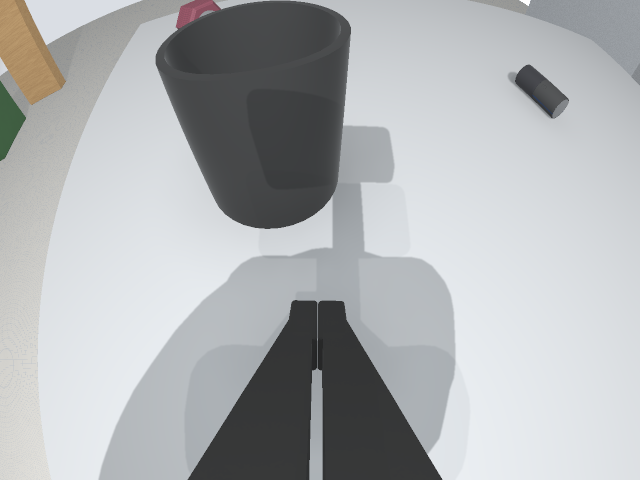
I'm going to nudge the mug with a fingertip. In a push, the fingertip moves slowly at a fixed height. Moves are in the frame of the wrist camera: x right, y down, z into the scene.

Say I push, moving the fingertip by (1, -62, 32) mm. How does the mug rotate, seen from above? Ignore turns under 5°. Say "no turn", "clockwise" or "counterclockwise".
counterclockwise
